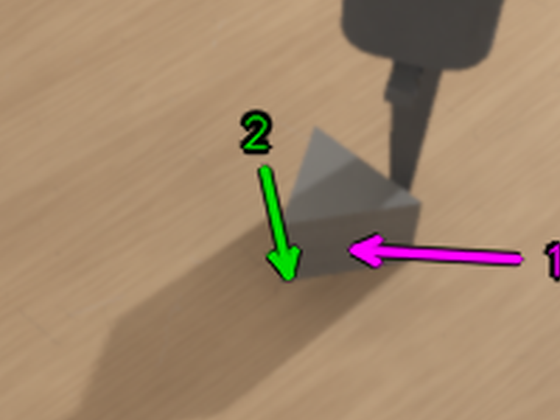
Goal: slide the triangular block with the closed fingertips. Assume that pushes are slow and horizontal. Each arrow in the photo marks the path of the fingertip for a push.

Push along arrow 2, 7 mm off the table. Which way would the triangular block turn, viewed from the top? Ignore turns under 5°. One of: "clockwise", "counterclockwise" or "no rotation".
counterclockwise
